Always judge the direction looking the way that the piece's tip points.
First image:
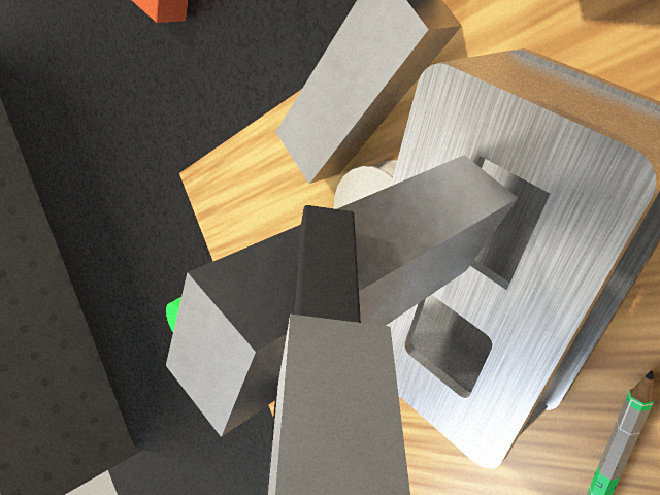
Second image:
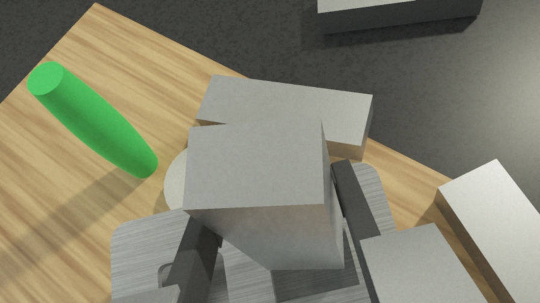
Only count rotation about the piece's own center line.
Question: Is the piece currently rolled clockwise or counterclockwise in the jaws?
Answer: clockwise
